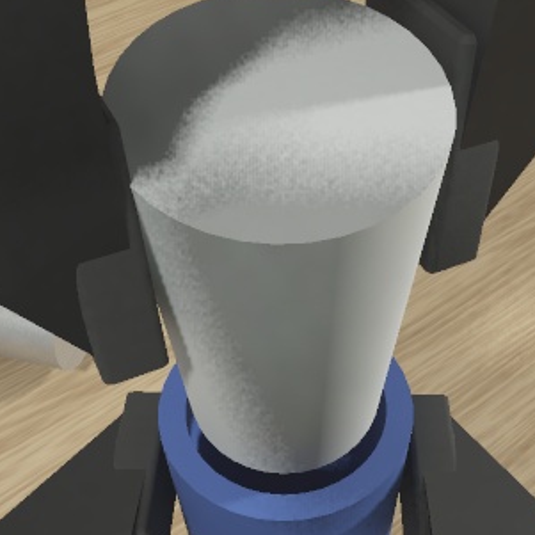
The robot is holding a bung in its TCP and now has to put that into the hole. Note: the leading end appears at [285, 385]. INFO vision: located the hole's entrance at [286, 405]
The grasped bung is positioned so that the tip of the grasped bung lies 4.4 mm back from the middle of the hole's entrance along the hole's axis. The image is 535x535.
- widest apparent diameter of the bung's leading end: 189 px
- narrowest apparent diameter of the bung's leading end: 165 px
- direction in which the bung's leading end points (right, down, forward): [-0.04, 0.46, 0.89]
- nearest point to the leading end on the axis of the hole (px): [285, 385]
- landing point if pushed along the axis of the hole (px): [286, 405]

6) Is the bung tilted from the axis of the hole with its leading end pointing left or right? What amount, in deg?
left, 0.5°

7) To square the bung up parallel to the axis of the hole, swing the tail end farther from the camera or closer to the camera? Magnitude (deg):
farther, 7.1°

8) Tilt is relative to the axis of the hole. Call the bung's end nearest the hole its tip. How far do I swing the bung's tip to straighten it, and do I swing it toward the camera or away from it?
7.1°, toward the camera

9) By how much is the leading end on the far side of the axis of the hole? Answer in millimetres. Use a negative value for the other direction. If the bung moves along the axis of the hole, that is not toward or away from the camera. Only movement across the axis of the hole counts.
0.0

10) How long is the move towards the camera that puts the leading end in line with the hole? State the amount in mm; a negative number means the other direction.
0.0
